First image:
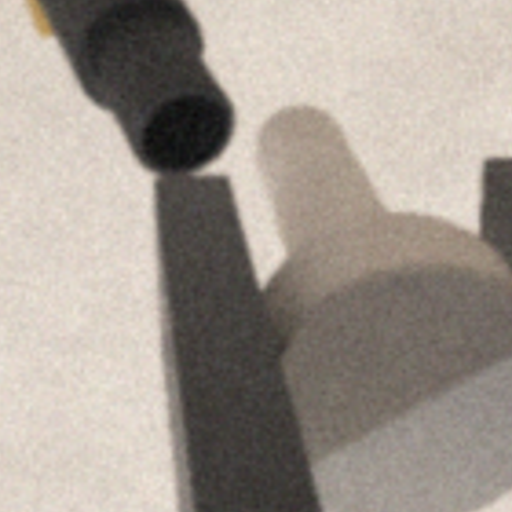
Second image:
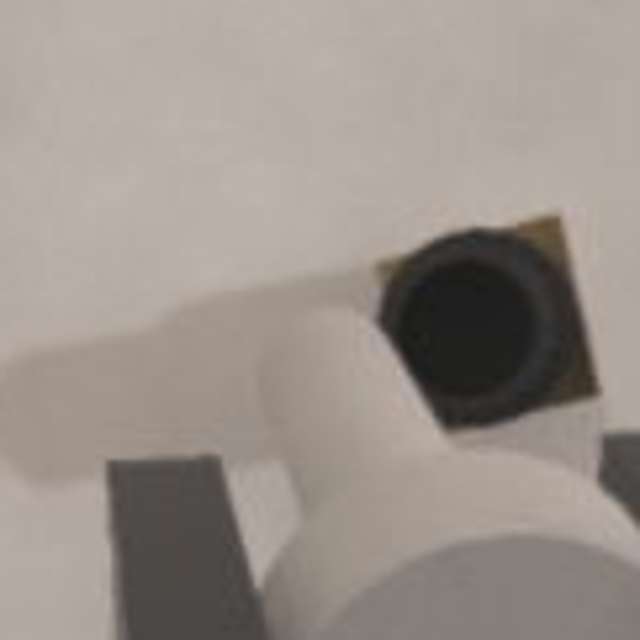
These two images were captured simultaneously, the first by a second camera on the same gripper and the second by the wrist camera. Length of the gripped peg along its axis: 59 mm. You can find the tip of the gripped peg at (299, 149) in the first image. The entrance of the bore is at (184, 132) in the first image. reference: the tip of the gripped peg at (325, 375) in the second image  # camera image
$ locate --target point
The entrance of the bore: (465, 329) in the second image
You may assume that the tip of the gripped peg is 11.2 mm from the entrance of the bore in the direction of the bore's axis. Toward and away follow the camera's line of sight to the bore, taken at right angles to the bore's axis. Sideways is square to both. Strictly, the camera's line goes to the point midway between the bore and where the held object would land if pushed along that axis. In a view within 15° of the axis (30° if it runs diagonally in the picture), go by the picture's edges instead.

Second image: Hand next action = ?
Swing the gripped peg's rear end 14 deg to the left and 16 deg toward the top of the picture, pivoting on its tip. Shift the gripped peg 0.0095 m to the right and 0.0033 m toward the top of the picture. Then guide it straight in.
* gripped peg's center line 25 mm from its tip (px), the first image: (336, 232)
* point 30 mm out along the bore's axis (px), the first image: (277, 291)
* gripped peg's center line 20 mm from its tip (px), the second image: (369, 466)
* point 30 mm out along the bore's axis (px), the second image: (443, 330)
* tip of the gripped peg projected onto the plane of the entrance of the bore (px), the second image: (341, 372)
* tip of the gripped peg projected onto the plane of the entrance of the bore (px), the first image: (263, 97)
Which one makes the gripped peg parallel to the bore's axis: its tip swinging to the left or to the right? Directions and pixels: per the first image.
left
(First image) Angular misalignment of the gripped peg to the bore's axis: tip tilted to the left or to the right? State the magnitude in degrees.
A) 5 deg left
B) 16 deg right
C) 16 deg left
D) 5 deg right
D
